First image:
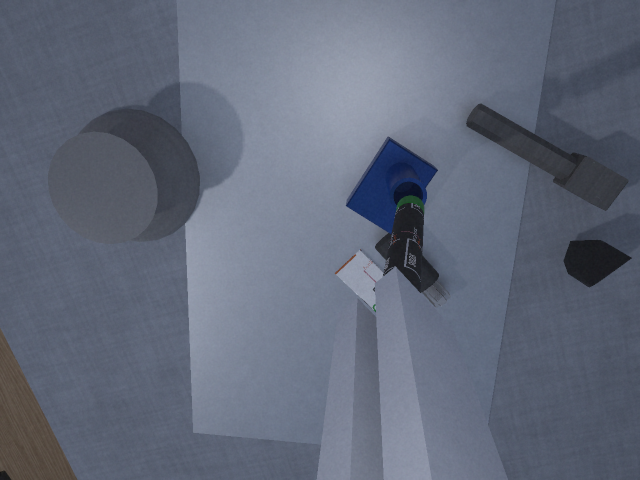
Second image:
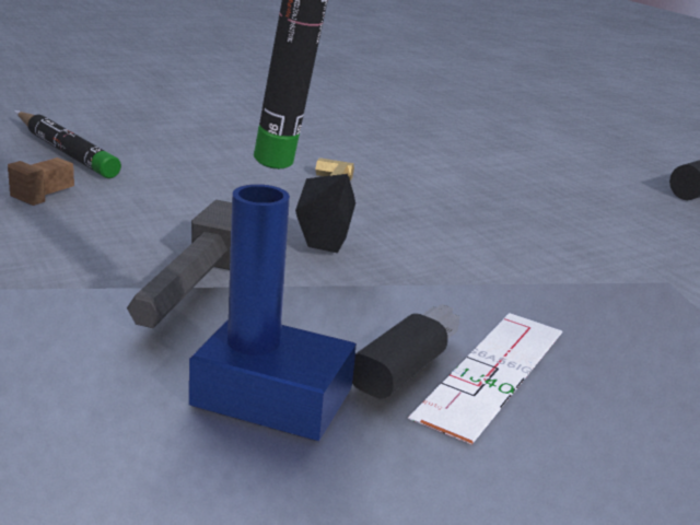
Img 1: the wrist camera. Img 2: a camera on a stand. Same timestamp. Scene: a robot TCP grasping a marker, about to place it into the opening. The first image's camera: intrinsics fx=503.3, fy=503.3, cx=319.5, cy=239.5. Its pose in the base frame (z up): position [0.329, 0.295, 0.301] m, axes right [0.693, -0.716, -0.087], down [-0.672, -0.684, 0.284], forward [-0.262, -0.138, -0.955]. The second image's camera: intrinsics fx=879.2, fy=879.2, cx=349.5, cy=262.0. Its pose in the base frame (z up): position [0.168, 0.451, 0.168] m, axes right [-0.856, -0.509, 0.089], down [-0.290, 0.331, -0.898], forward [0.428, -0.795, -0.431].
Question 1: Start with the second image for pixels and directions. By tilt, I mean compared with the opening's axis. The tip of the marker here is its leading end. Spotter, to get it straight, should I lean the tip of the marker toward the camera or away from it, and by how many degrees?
Toward the camera, 6°
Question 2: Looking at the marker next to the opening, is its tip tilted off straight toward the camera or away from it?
Its tip is tilted off away from the camera.
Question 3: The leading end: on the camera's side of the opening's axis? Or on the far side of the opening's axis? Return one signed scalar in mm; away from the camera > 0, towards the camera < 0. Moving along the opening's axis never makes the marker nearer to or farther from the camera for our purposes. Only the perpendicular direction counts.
1
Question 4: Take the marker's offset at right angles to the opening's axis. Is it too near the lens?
No
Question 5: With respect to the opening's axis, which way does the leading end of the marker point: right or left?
Left
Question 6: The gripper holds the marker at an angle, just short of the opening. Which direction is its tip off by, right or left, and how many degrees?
Left, 7 degrees
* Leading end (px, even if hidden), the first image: [410, 207]
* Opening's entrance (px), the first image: [408, 196]
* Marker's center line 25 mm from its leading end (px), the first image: [408, 228]
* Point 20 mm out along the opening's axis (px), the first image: [412, 205]
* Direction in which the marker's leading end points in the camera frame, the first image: [0.20, -0.38, 0.90]
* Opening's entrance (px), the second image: [261, 194]
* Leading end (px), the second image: [273, 161]
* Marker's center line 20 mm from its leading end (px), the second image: [285, 98]
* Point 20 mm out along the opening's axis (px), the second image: [264, 130]
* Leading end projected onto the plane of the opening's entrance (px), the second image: [271, 194]
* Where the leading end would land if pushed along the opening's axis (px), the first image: [408, 202]
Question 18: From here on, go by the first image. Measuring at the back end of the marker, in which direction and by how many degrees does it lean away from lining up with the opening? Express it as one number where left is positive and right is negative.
+7°
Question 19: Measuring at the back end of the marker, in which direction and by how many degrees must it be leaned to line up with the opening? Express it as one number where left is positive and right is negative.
-7°
